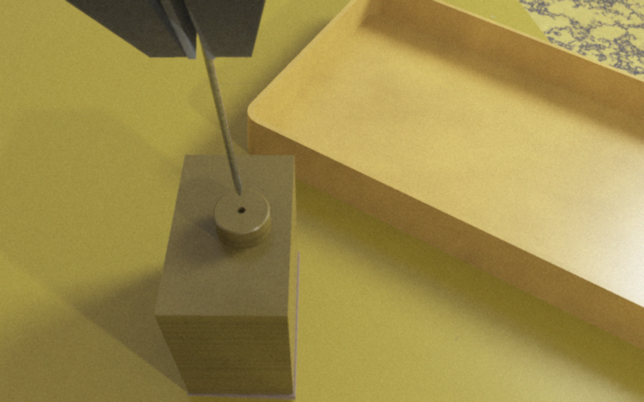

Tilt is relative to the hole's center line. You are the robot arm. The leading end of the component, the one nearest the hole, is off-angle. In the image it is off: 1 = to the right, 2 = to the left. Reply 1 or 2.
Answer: 1
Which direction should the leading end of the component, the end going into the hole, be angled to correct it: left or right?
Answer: left
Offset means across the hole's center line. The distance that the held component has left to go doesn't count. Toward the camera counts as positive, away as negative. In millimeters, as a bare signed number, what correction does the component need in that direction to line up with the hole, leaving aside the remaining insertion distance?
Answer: 1.6
